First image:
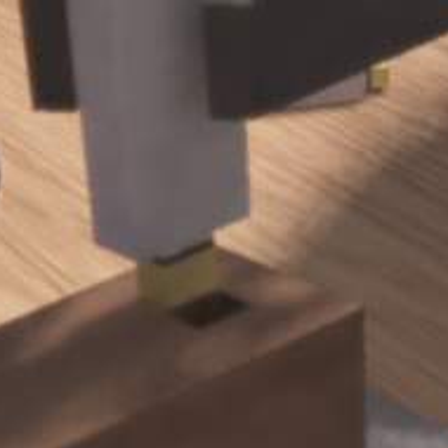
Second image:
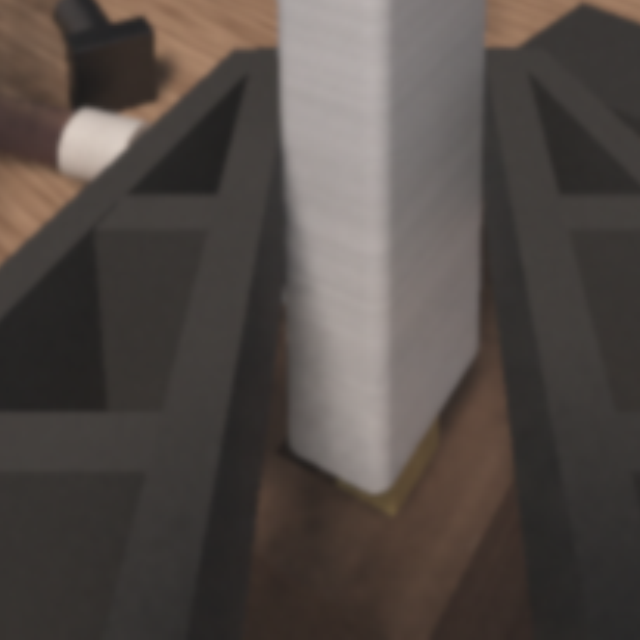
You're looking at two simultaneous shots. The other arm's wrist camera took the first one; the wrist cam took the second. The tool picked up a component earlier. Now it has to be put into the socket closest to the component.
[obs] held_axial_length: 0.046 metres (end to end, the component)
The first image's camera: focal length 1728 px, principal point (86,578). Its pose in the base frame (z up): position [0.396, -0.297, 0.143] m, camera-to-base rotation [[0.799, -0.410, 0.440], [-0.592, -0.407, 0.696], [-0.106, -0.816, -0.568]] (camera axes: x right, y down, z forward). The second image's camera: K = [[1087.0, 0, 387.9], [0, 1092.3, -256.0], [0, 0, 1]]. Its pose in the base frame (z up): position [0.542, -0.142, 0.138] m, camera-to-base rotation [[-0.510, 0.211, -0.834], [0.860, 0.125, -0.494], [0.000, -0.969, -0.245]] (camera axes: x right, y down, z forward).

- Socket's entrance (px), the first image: (209,309)
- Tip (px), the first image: (178,291)
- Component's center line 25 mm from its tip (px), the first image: (156,35)
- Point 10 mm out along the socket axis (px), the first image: (202,211)
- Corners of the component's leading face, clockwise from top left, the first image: (138,295), (187,273), (218,287), (168,309)
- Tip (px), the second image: (388,468)
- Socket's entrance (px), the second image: (330,433)
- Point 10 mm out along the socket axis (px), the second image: (328,318)
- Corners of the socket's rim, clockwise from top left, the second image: (326,386), (384,415), (334,486), (274,452)
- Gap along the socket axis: 0.2 mm
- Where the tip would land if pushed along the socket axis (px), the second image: (388,469)
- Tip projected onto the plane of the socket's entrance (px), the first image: (178,292)

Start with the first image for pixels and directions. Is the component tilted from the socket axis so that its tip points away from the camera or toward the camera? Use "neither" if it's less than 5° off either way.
neither

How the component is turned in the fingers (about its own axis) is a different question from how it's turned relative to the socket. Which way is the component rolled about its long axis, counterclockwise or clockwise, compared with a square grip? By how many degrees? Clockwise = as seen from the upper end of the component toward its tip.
Clockwise, 30°

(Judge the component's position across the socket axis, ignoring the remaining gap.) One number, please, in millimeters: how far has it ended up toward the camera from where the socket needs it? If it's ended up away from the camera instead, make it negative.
-4.3 mm

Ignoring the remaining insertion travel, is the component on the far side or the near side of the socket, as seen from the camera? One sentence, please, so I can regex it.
It is on the far side.

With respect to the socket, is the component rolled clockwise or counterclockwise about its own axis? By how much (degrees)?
0°

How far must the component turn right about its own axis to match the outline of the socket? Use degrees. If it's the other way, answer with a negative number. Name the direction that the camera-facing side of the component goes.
0

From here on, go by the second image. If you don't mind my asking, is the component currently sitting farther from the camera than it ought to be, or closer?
closer

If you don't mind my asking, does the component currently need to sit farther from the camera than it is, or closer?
farther
